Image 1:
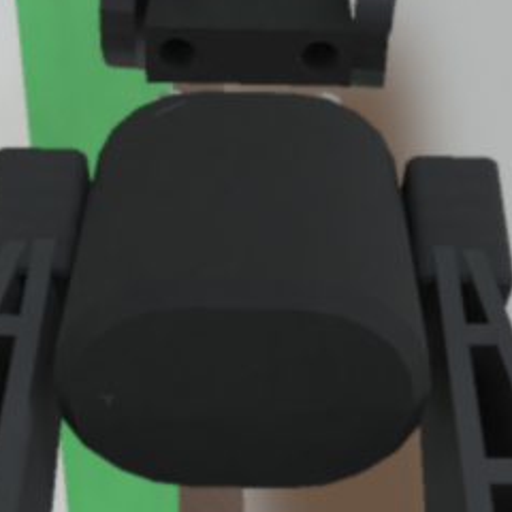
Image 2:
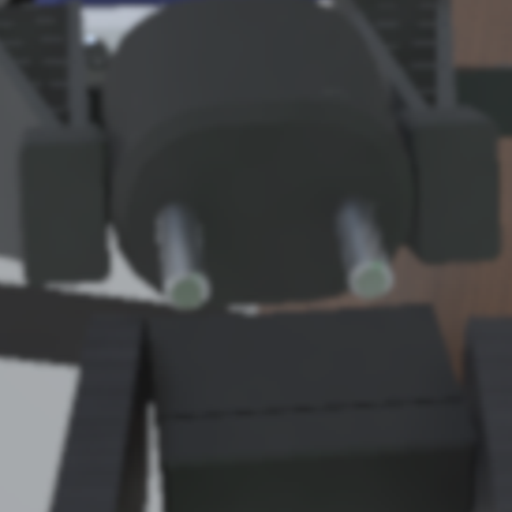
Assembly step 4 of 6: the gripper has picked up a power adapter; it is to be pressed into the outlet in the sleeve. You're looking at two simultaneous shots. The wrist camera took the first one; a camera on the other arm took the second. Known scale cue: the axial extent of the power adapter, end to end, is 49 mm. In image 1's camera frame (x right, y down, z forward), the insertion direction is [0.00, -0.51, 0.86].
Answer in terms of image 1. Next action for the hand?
It's lined up and straight, so guide it straight in.
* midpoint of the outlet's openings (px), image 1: [248, 57]
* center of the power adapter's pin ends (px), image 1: [247, 104]
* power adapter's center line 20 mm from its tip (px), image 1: [245, 201]
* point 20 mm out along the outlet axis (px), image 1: [247, 141]
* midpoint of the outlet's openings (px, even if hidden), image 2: [291, 348]
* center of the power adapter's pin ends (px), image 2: [279, 287]
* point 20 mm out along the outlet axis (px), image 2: [271, 248]
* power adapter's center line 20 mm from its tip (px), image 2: [261, 196]
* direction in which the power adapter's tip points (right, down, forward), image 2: [0.11, 0.42, -0.90]
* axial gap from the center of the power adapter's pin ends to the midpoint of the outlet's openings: 0.0117 m
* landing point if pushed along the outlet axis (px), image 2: [291, 348]
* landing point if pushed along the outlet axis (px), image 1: [248, 57]
